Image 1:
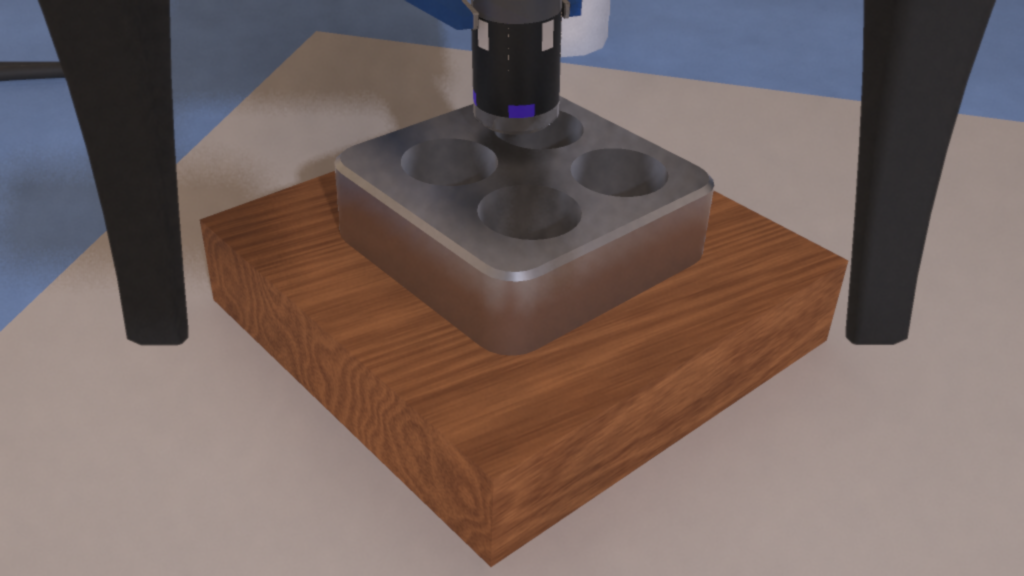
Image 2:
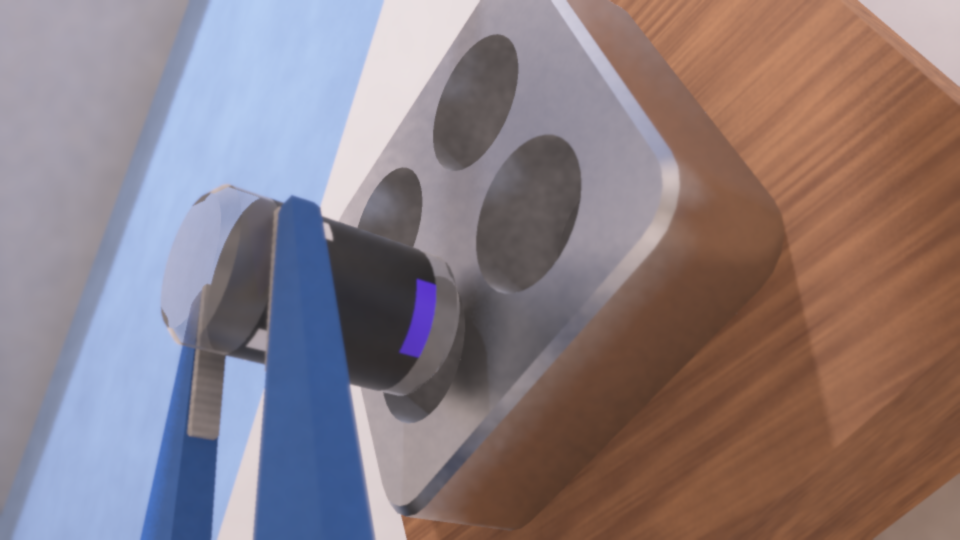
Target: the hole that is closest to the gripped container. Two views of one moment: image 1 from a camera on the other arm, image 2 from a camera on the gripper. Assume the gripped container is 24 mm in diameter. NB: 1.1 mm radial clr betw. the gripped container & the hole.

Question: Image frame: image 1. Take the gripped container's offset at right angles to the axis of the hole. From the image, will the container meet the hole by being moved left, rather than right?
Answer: No
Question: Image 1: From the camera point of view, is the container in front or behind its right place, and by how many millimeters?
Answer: In front, 2.9 mm
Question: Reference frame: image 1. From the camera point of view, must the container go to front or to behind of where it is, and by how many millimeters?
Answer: To behind, 2.9 mm
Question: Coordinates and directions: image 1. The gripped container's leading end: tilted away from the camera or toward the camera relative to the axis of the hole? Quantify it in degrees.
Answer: away, 1 degree
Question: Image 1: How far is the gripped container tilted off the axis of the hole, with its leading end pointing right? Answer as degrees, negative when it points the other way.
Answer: 2
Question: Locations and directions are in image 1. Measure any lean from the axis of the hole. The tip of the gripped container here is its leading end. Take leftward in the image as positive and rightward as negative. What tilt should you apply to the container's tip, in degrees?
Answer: 2°
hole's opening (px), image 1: (538, 127)
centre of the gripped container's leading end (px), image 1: (516, 117)
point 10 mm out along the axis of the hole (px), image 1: (539, 95)
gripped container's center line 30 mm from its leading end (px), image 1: (516, 15)
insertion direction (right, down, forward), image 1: [-0.03, 0.81, 0.59]
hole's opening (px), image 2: (420, 348)
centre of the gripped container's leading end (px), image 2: (422, 326)
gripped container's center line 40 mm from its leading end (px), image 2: (194, 261)
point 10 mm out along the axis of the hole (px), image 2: (371, 335)
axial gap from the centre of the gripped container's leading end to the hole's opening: 4.2 mm
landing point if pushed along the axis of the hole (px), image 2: (443, 332)
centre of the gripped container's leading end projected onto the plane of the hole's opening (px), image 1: (515, 131)
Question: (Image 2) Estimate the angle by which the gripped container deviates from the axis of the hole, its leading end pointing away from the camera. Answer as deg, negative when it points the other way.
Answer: 2
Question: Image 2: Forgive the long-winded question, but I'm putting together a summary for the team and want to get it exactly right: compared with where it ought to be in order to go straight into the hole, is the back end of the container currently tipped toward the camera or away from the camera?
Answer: Toward
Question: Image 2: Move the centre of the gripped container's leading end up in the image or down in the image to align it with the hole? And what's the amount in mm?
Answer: down, 3.6 mm
